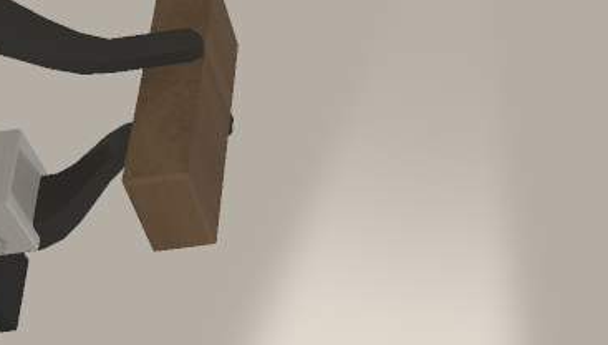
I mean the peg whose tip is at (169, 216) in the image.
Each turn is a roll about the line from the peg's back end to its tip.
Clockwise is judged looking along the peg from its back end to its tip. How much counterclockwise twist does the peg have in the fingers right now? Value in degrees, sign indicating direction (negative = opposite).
0
